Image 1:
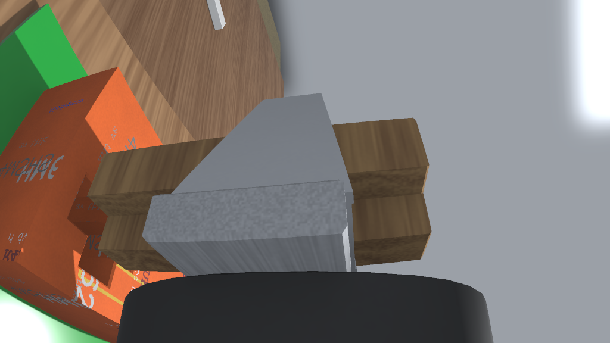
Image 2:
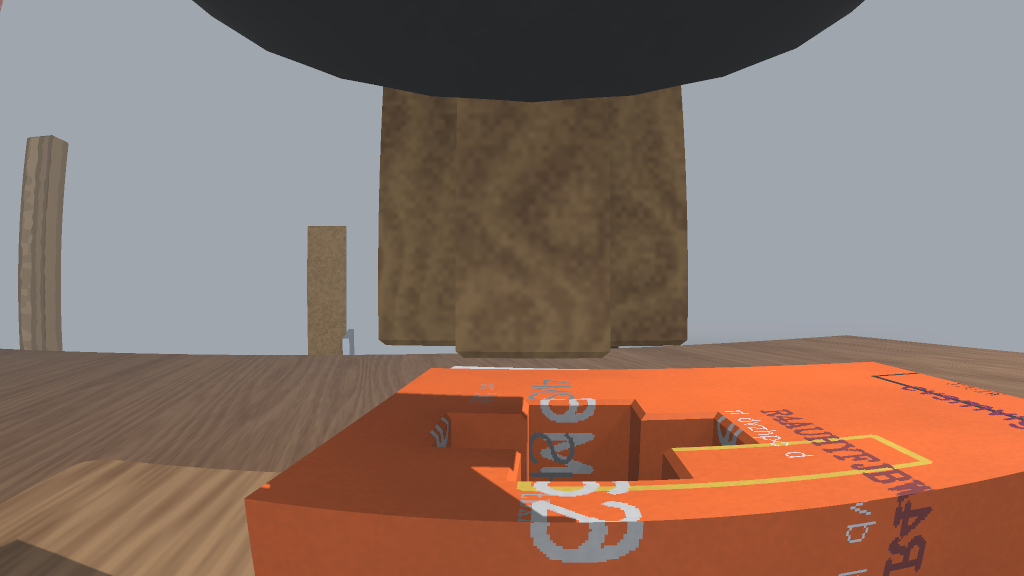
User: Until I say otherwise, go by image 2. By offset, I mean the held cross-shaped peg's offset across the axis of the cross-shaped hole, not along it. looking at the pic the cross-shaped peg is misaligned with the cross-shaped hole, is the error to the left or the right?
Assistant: to the left

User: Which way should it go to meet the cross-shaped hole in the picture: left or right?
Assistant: Right

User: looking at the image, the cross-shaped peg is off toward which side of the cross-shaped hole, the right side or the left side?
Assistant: the left side

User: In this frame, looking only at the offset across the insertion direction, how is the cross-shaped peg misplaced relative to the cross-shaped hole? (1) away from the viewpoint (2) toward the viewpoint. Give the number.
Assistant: 1

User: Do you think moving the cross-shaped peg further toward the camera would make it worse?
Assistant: No

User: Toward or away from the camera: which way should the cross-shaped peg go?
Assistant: Toward the camera
